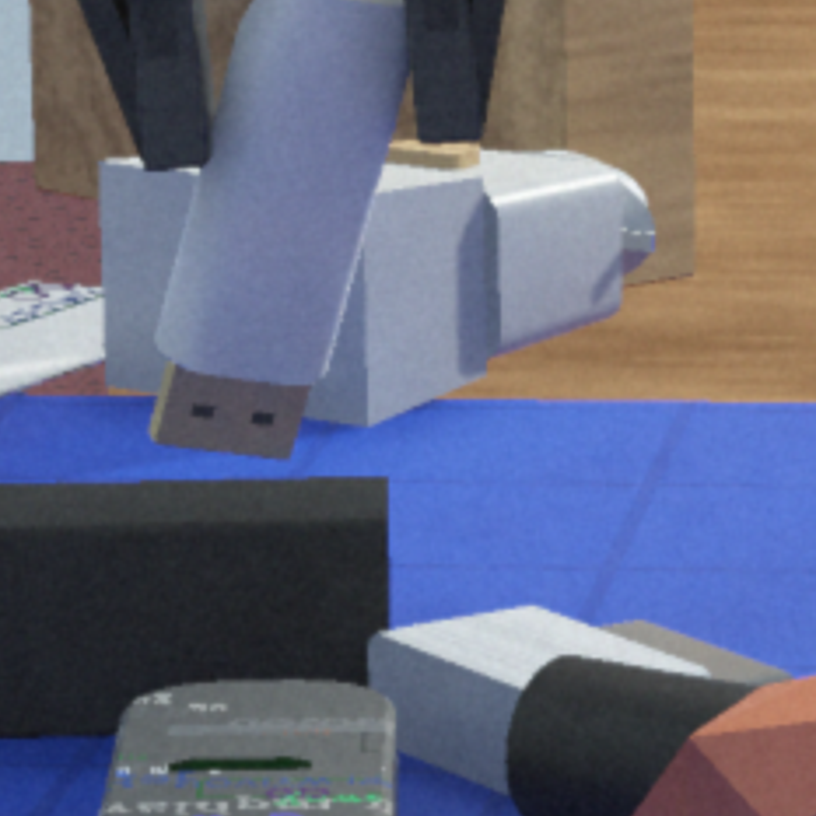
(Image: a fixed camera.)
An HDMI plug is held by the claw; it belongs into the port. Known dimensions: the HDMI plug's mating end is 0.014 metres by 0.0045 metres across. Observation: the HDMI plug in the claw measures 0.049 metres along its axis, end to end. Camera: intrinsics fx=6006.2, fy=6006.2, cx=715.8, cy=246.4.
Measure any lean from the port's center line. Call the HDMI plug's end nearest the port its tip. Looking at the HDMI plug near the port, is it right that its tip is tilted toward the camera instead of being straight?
No

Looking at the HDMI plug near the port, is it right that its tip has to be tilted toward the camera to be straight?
Yes

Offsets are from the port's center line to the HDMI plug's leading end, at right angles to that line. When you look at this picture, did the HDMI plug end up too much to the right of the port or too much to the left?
left

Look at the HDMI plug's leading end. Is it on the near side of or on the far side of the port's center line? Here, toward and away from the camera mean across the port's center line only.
far side

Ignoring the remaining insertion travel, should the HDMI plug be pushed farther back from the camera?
No.

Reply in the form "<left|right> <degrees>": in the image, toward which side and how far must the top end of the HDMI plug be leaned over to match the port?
left 15

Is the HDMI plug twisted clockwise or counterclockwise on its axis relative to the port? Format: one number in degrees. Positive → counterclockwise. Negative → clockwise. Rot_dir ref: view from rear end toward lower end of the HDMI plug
18
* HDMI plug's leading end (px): (216, 444)
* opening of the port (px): (239, 764)
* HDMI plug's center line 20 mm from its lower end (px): (267, 259)
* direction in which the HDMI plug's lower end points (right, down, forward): [-0.27, 0.90, 0.33]
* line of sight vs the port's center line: 75°
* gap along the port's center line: 31.3 mm
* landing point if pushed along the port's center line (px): (224, 754)
